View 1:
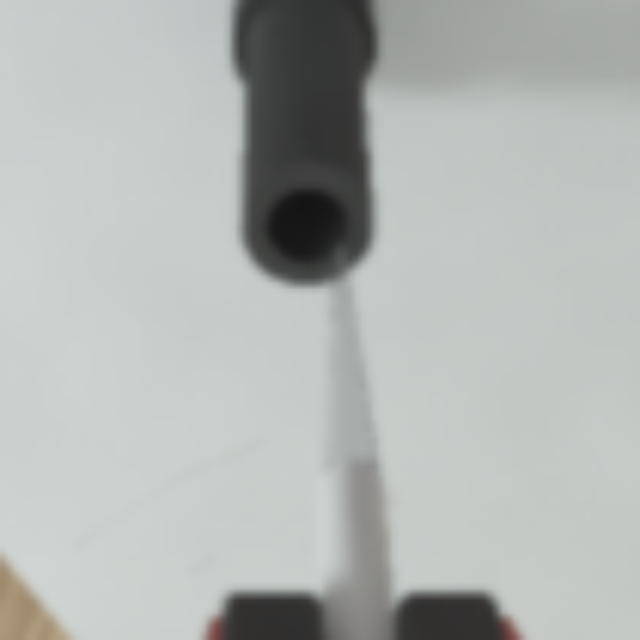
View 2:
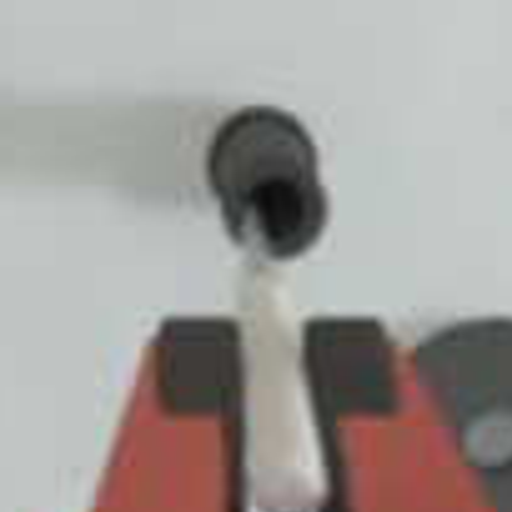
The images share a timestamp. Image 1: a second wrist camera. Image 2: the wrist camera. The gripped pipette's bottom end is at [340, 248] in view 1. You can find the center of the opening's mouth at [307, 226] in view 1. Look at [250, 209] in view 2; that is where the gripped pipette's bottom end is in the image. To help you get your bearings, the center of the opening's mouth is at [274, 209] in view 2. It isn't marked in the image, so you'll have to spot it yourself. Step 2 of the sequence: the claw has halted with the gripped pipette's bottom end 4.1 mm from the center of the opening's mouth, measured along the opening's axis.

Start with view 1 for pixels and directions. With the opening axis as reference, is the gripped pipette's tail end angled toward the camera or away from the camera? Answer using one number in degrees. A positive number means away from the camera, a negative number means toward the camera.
-3
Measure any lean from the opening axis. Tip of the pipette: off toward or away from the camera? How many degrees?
Away, 3°
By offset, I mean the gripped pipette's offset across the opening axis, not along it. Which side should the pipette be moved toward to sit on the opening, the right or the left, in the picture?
left
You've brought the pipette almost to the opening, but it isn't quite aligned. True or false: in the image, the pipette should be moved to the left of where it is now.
True
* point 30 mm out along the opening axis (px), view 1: [310, 370]
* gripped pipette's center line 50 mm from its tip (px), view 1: [352, 493]
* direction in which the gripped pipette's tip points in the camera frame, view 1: [0.03, -0.58, 0.81]
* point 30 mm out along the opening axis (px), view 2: [284, 245]
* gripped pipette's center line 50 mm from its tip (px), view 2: [263, 304]
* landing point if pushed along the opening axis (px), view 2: [249, 205]
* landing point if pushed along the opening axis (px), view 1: [339, 230]
